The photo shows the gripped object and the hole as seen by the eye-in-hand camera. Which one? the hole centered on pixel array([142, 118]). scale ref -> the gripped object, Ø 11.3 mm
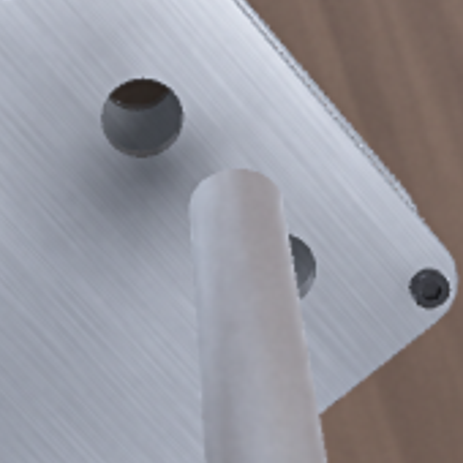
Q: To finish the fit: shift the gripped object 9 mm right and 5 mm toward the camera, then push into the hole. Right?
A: No. That move goes the wrong way. Tilt the gripped object's back end 5.3° right and 16.2° toward the camera, pivoting on its leading end. Shift the gripped object 9 mm left and 5 mm toward the camera. Then slide it straight in.
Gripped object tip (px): (236, 206)
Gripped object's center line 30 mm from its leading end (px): (258, 400)
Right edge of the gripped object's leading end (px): (282, 199)
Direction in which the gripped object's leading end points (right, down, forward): [-0.03, -0.45, 0.89]
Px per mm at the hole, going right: 7.1
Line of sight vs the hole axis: 17.7°
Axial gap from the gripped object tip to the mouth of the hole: 26 mm
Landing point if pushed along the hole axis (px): (215, 138)
